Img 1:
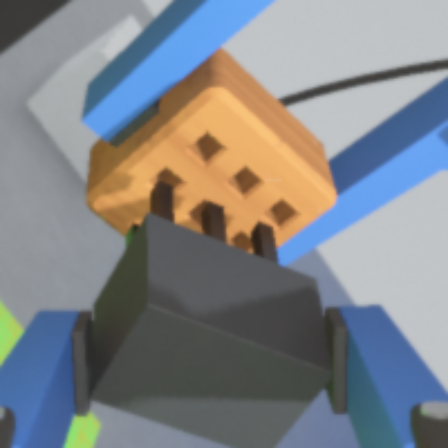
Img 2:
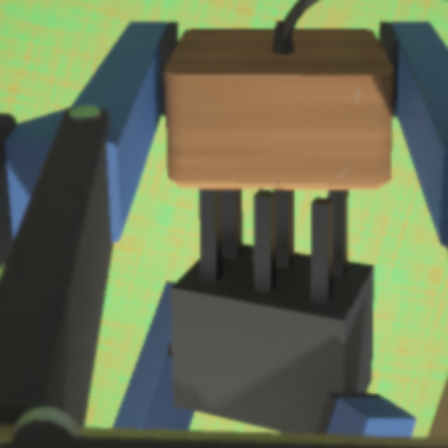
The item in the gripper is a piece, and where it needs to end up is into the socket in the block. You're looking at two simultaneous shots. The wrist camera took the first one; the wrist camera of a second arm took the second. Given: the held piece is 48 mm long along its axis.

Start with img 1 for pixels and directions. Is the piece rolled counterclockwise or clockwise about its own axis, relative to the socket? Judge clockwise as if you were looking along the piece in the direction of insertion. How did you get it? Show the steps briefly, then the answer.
Across its tip, its midline runs from (141, 207) to (255, 252)
Matched to the socket, that would run from (153, 193) to (242, 266)
So it's rolled about 19° counterclockwise
Answer: counterclockwise

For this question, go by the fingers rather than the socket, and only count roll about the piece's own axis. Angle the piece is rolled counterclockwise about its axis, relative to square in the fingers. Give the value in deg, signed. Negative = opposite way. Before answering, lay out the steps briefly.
Across its tip, its midline runs from (141, 207) to (255, 252)
Square in the fingers, that would run from (135, 233) to (263, 227)
So it's rolled about 29° clockwise
Answer: -29

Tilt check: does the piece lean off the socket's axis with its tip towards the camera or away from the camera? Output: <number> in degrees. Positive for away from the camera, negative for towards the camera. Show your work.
Tip at (199, 230)
30 mm back along its center line: (205, 321)
If it were straight, that would be at (205, 321)
The difference has a component of 0.0 px towards the camera
At about 3.94 px/mm, that's 0.0 / 3.94 = 0.0 mm
Its tail end leans asin(0.0 / 30) = 0° that way
Answer: 0

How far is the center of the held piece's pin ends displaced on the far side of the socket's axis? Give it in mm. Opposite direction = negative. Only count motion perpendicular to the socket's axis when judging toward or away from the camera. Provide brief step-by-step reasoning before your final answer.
Img 1: tip at (199, 230), socket at (223, 199)
Img 2: tip at (274, 182), socket at (283, 158)
Let g be the gap along the axis, d the offset away from img 1's camera, and s the offset to the right in img 1
s ≈ -5.9 mm
In img 1 it looks 6.0 mm out along the axis: 0.56 g + 0.83 d + 0.02 s = 6.0
In img 2 it looks 5.0 mm out along the axis: 0.94 g - 0.21 d + 0.26 s = 5.0
Solving: g = 7.5 mm, d = 2.3 mm
Answer: 2.3

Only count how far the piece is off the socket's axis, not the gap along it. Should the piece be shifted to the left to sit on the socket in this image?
No

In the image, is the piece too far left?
Yes
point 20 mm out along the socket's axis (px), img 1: (229, 254)
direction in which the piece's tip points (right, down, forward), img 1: [0.01, -0.62, 0.78]
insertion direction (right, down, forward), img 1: [0.01, -0.62, 0.78]
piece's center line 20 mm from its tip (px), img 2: (274, 272)
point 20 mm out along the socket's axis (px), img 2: (283, 252)
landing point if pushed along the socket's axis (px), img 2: (274, 148)
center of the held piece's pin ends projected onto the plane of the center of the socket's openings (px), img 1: (197, 211)
